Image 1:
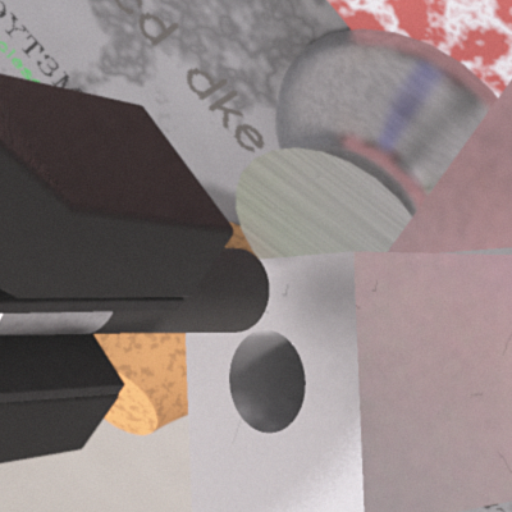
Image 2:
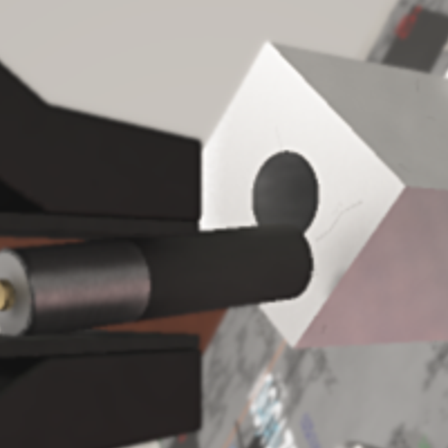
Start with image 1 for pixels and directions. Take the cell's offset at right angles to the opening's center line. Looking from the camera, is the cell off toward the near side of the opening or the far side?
Near side
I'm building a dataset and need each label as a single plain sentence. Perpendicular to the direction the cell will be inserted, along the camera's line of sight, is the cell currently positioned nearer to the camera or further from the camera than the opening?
It is positioned nearer to the camera.
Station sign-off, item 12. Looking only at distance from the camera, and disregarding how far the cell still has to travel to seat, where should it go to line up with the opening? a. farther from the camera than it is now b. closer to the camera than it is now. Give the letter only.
a
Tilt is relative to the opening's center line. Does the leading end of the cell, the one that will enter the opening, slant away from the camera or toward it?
away
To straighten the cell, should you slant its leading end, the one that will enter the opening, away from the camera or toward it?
toward
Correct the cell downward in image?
Yes
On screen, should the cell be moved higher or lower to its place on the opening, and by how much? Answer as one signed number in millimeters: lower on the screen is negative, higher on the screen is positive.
-12 mm
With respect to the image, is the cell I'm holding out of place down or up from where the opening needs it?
up
